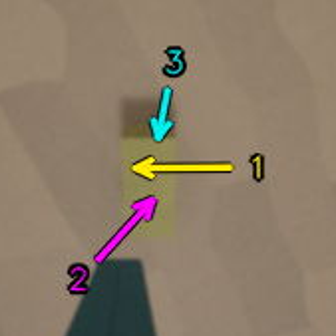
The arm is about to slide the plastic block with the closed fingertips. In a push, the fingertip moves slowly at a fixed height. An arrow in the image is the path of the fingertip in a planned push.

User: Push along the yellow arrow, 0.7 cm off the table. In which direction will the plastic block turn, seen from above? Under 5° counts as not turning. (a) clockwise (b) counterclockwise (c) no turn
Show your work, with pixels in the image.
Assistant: The push goes from (229, 167) to (135, 168).
In the image, it goes mostly left.
The center of mass is at (149, 182).
The push's line passes above the center of mass.
Pushing left, above the center of mass, turns it counterclockwise.
Answer: b
